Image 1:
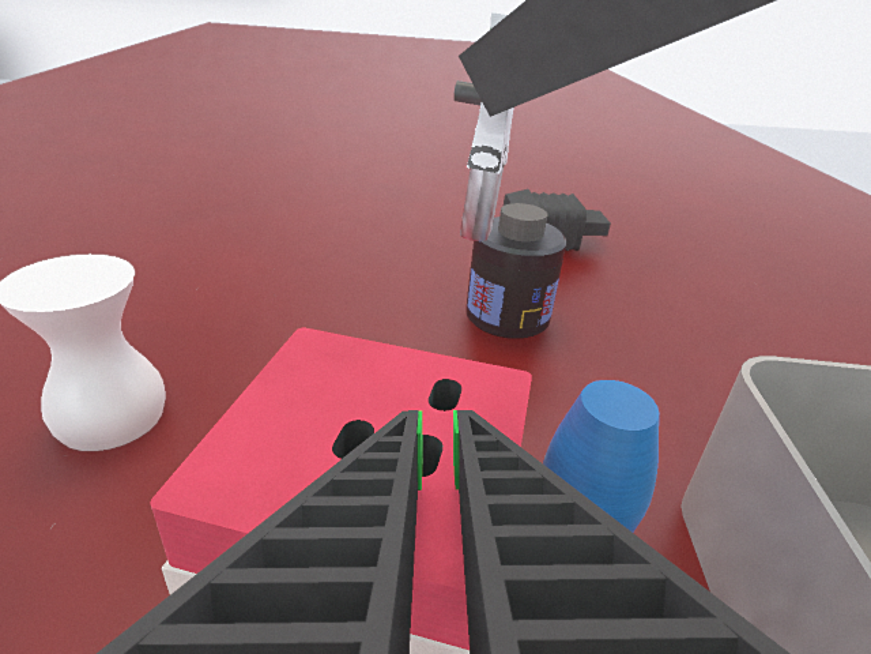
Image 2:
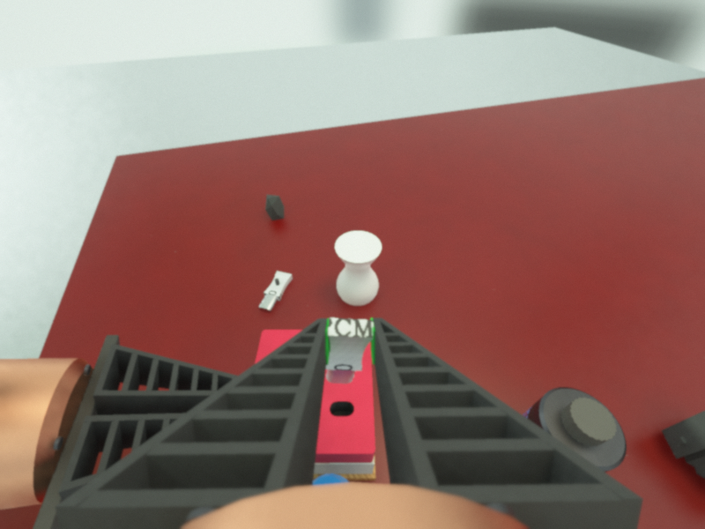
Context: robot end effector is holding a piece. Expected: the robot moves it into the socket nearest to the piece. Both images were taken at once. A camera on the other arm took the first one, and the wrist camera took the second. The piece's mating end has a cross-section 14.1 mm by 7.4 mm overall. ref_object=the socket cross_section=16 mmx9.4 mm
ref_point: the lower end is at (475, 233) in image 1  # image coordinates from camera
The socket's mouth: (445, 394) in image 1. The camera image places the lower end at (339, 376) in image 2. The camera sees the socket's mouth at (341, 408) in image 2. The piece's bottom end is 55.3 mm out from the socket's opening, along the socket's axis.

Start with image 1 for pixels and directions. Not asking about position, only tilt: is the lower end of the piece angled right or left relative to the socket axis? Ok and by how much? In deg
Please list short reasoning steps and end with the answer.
Lower end at (475, 233)
20 mm back along its center line: (489, 155)
If it were straight, that would be at (484, 157)
The difference has a component of 5.1 px right
At about 4.09 px/mm, that's 5.1 / 4.09 = 1.2 mm
Its tail end leans asin(1.2 / 20) = 3° that way, so its lower end points left
Answer: Left, 3°
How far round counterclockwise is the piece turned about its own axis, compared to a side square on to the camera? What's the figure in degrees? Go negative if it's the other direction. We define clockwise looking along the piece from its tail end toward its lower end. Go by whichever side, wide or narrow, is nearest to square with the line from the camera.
-6
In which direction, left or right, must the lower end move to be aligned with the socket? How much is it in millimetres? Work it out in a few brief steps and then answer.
Lower end at (475, 233), socket at (445, 394)
Gap along the axis ≈ 55.3 mm
Pushed straight in, it lands at (457, 396)
Its miss has a component of 11.9 px right
Scale that way ≈ 3.18 px/mm
Offset = 11.9 / 3.18 = 3.7 mm
Answer: Left, 3.7 mm
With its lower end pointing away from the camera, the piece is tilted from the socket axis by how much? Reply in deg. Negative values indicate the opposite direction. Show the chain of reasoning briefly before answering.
If it were straight, the piece would be seen about 67° from end-on
It's seen about 73° from end-on
Its tail end leans 73 - 67 = 6° away from the camera, so its lower end points towards the camera
Answer: -6
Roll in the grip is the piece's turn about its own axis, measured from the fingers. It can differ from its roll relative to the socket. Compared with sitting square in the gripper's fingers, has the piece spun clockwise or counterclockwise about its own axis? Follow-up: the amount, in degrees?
0°
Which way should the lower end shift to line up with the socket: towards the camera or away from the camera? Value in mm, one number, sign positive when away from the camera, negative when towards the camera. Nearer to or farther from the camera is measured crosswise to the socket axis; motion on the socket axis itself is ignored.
+0.4
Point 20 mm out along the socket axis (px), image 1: (450, 342)
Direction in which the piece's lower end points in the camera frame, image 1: [-0.14, 0.89, 0.43]
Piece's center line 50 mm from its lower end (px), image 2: (351, 327)
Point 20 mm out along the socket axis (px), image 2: (341, 396)
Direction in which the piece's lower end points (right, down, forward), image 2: [-0.12, 0.65, 0.75]
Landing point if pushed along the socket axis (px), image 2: (342, 414)
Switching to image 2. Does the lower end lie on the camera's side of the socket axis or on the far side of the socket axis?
Camera's side
